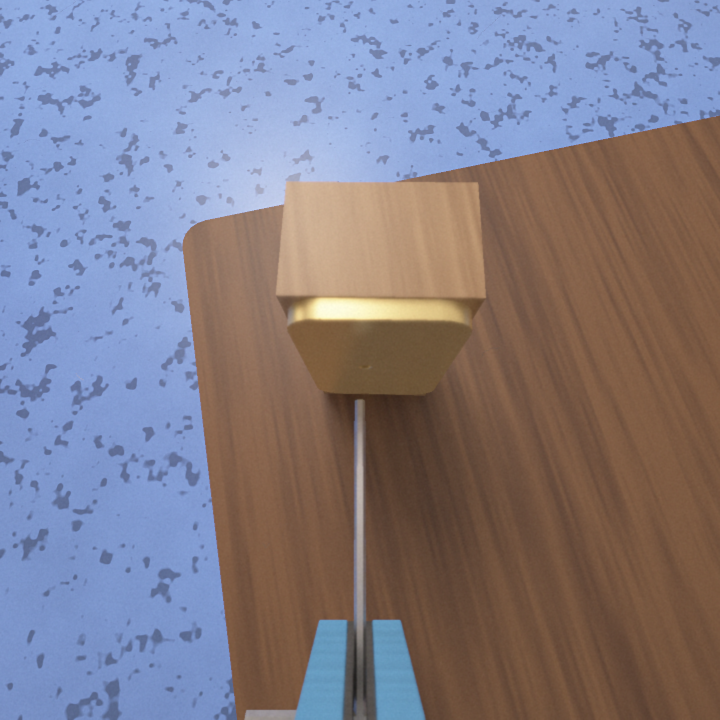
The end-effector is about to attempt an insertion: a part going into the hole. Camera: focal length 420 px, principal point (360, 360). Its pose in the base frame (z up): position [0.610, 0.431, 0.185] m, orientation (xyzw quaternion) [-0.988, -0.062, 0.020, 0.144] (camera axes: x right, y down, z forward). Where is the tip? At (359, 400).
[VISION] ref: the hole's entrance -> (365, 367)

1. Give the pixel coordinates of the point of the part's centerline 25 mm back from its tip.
(359, 490)
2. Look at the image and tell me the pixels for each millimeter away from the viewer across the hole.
0.9
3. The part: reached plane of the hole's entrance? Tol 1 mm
no
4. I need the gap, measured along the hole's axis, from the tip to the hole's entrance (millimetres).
10.6
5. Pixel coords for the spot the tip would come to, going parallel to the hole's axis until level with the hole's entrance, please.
(360, 365)
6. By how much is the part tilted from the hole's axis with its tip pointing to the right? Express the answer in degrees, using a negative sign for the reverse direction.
-1
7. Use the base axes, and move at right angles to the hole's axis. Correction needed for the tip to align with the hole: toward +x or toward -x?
+x
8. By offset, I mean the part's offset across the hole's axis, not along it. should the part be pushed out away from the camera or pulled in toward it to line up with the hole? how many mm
pushed out away from the camera, 1.9 mm
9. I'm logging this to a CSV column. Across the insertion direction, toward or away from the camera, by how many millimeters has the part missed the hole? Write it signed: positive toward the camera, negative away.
1.9
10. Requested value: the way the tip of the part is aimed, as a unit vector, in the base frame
[-0.13, 0.99, -0.05]
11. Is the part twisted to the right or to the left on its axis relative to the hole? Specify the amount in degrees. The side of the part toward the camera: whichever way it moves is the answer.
Hard to tell from this view: probably between 5° left and 41° right. A closer look or another angle would help.
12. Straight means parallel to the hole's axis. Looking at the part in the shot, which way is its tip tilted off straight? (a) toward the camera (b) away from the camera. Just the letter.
b
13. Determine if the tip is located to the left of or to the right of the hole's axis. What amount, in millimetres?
1.3 mm left
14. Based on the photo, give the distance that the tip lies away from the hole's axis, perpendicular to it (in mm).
2.3
